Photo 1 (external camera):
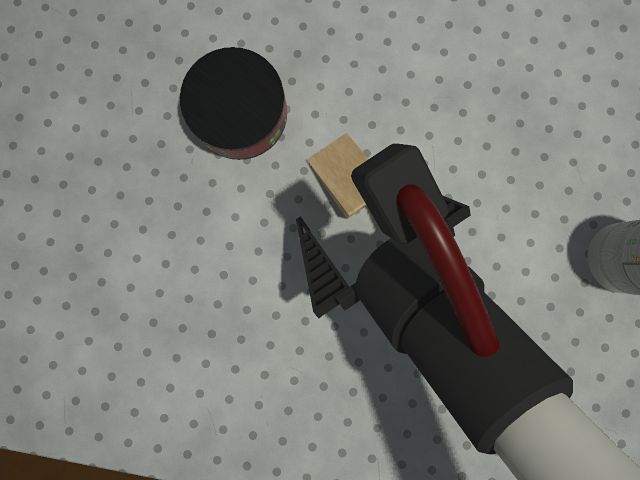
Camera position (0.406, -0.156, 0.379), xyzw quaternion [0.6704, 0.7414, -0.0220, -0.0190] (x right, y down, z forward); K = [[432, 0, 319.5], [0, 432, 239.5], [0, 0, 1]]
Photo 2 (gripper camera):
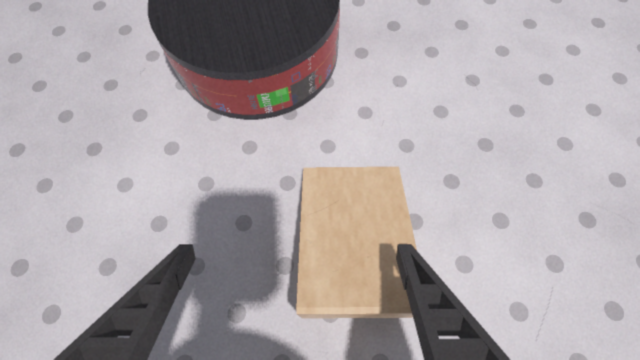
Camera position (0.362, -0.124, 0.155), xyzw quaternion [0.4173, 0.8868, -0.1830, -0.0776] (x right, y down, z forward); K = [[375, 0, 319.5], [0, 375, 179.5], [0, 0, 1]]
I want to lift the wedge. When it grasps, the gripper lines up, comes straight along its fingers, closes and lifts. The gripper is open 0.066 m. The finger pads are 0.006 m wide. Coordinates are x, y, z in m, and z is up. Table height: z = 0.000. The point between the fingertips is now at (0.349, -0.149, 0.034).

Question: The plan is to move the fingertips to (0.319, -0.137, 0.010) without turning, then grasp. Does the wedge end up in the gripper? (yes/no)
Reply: yes
